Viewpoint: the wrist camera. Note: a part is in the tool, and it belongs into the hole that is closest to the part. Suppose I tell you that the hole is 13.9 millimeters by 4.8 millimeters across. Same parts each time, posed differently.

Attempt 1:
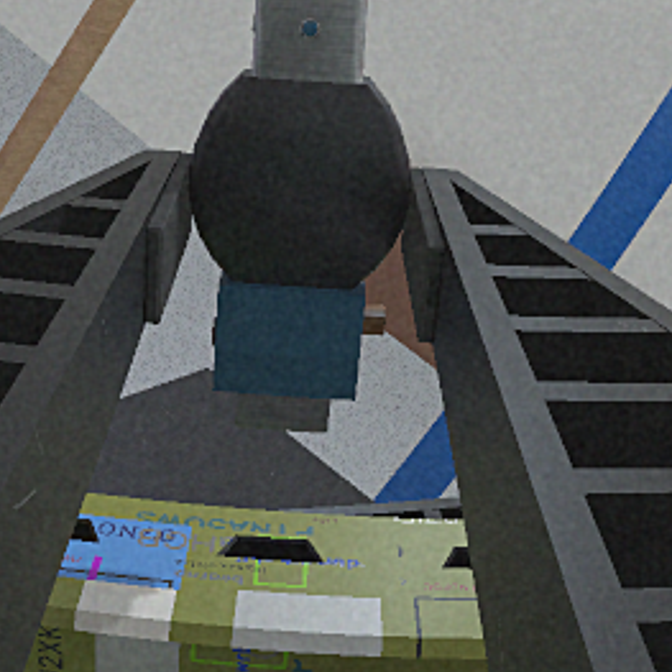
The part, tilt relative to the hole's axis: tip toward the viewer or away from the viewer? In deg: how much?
0 deg
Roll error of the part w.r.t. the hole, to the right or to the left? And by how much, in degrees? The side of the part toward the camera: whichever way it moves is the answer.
0 deg
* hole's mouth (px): (271, 548)
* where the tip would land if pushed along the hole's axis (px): (271, 548)
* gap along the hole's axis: 21.3 mm

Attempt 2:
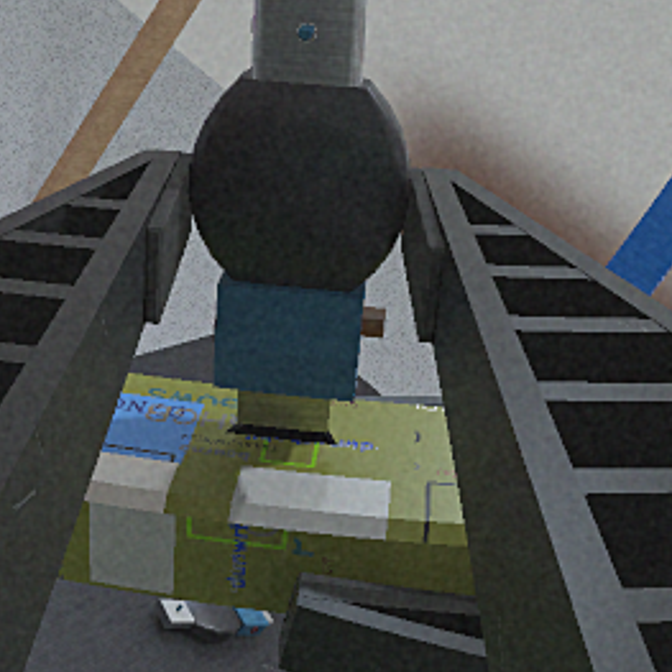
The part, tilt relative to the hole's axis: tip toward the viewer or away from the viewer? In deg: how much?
0 deg
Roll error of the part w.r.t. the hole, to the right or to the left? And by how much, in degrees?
0 deg
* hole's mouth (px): (283, 428)
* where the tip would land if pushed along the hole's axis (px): (282, 429)
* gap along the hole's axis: 1.4 mm

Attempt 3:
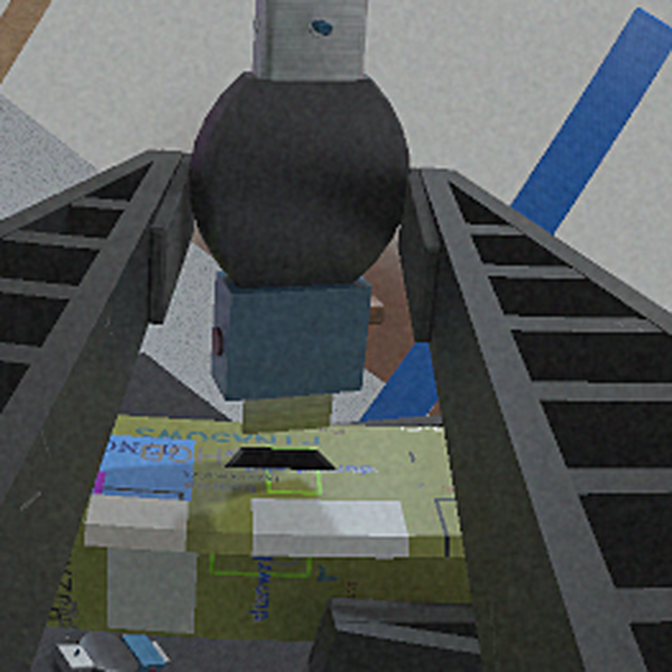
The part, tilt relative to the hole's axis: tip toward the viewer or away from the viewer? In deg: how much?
0 deg
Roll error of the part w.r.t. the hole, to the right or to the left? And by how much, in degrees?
14 deg right
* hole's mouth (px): (280, 458)
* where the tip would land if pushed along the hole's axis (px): (279, 459)
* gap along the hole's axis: 5.6 mm

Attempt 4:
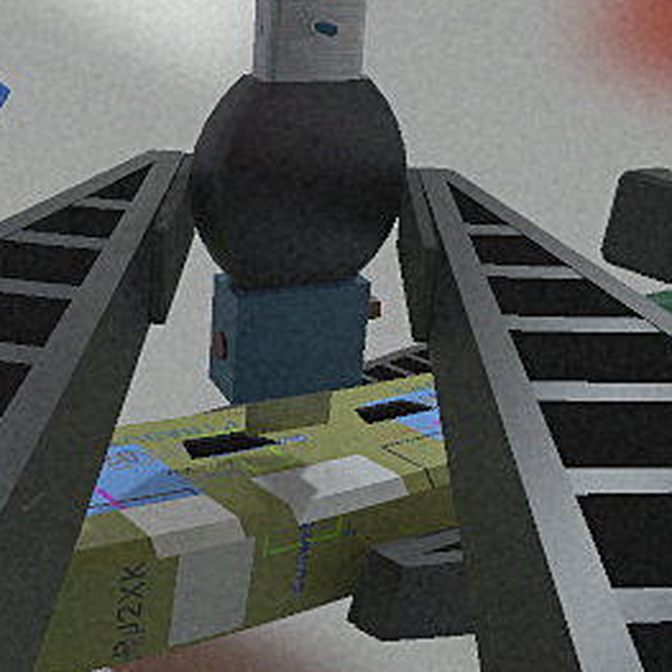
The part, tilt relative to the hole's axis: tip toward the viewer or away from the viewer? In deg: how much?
7 deg away
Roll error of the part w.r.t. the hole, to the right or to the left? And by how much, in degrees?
14 deg left
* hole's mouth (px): (225, 443)
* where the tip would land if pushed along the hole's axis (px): (277, 450)
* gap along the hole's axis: 4.0 mm

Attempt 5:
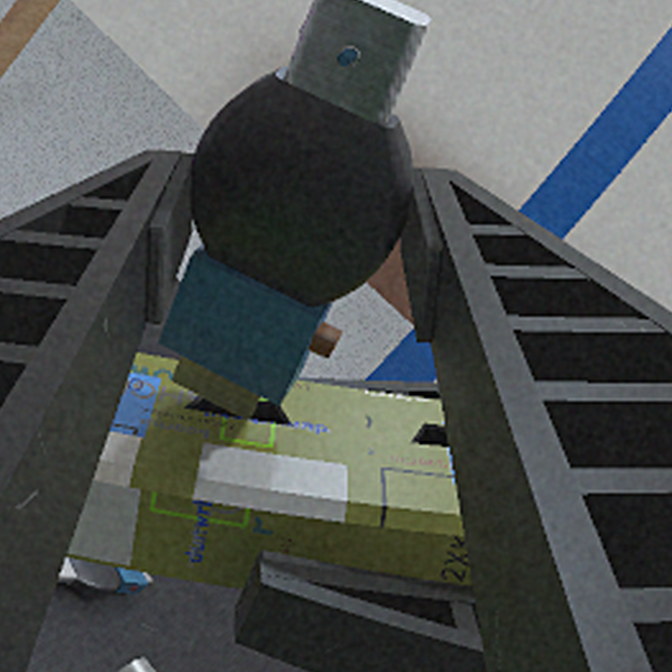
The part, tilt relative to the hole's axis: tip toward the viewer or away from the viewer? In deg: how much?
6 deg away
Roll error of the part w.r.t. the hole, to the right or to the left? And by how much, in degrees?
15 deg left
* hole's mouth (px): (239, 406)
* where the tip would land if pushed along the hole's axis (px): (213, 403)
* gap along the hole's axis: 1.5 mm

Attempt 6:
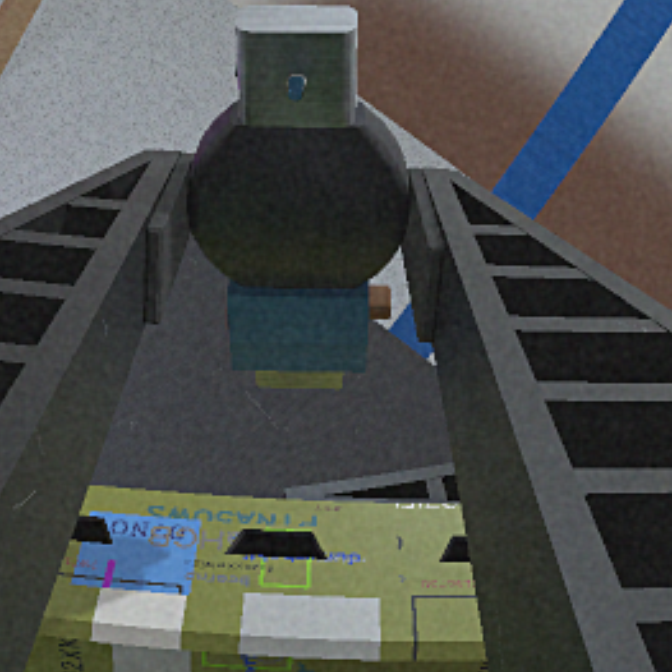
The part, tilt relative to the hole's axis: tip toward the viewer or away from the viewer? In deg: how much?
13 deg away
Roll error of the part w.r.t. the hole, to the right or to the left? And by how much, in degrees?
0 deg
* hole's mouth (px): (276, 543)
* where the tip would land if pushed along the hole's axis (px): (293, 499)
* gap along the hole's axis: 24.7 mm

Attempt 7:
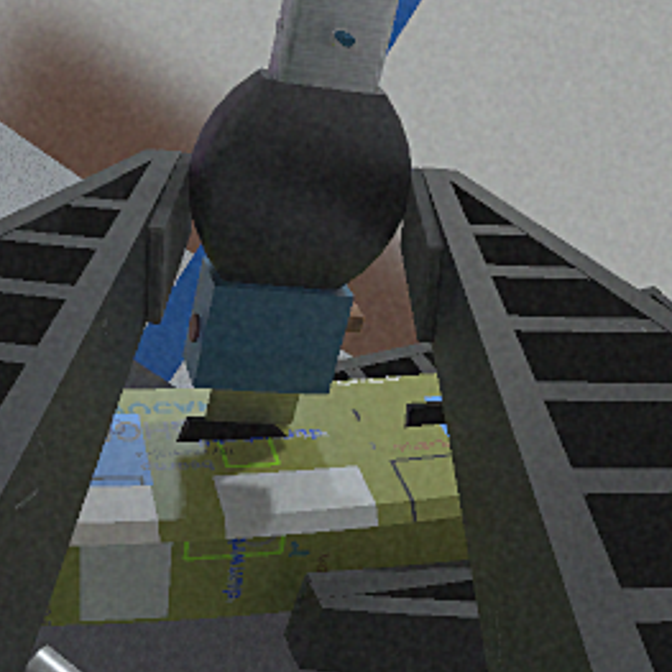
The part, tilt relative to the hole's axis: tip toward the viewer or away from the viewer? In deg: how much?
3 deg toward
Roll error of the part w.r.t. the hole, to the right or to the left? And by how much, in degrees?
0 deg
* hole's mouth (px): (228, 427)
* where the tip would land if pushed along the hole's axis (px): (244, 420)
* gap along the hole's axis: 0.9 mm
